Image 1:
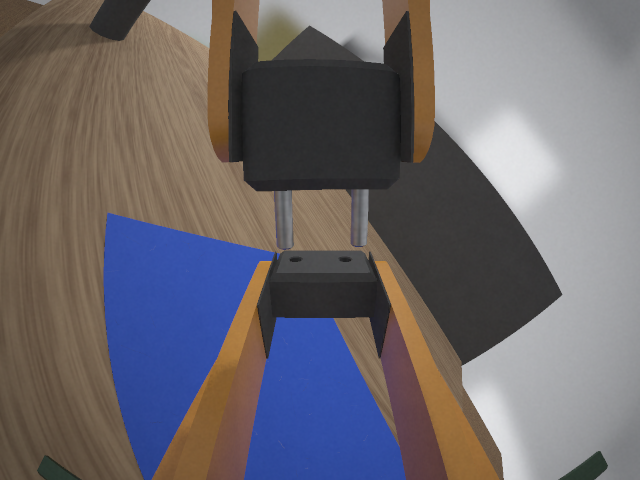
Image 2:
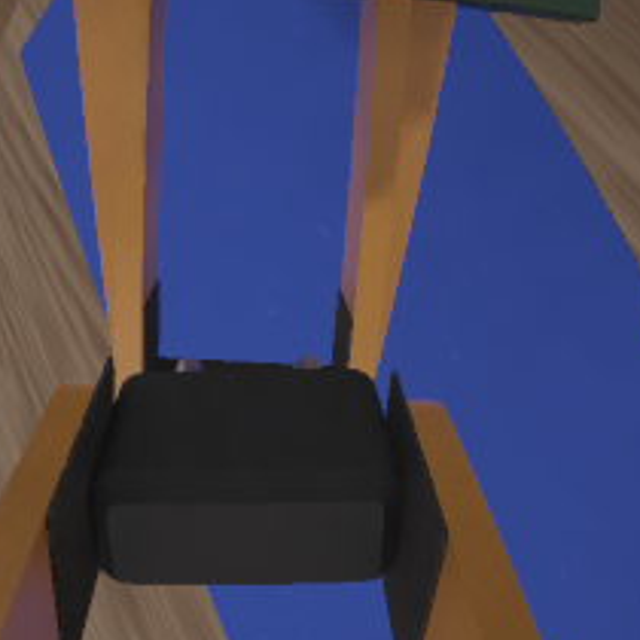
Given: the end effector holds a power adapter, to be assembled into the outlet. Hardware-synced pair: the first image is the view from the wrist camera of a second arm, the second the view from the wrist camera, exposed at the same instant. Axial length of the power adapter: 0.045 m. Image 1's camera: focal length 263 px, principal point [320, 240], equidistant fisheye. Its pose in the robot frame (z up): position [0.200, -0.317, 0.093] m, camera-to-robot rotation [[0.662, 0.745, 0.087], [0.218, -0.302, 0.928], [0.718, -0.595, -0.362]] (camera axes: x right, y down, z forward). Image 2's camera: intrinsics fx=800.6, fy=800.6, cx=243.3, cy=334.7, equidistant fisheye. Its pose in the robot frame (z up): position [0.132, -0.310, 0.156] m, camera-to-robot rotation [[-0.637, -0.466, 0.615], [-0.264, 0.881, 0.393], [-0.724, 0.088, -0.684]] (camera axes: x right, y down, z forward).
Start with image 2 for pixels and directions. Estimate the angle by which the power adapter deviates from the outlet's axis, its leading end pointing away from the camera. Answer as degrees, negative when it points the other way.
0.0

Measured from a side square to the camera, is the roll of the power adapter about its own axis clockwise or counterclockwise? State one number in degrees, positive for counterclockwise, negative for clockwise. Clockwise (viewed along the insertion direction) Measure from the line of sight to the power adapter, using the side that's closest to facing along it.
2.2

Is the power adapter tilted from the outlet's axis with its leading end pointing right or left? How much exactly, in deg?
0.6° left

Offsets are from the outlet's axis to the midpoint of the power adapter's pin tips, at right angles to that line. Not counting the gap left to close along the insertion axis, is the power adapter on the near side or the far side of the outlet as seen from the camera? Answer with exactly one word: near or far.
near

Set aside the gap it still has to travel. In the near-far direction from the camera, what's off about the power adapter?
It's too near the camera.

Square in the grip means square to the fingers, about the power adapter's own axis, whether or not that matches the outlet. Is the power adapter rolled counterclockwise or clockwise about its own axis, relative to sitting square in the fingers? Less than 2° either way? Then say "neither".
counterclockwise

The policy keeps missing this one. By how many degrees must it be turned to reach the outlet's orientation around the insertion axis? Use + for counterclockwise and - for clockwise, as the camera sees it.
-4.2°

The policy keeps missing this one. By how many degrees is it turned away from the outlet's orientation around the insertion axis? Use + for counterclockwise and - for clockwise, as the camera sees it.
4.2°
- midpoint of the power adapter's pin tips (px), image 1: [322, 246]
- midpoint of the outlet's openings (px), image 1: [320, 259]
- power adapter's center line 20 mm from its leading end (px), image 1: [321, 167]
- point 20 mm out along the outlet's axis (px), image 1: [320, 207]
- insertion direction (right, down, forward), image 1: [0.00, 0.95, 0.31]
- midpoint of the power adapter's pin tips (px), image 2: [248, 367]
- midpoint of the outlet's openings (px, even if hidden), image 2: [244, 467]
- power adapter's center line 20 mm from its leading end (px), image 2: [247, 430]
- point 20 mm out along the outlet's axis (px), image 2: [242, 530]
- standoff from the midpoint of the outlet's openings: 16 mm
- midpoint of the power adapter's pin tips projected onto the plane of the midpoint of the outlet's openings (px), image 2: [250, 329]
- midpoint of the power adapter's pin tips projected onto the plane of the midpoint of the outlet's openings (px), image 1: [322, 298]

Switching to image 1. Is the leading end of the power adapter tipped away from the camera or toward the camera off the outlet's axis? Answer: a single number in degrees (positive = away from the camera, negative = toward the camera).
0.0
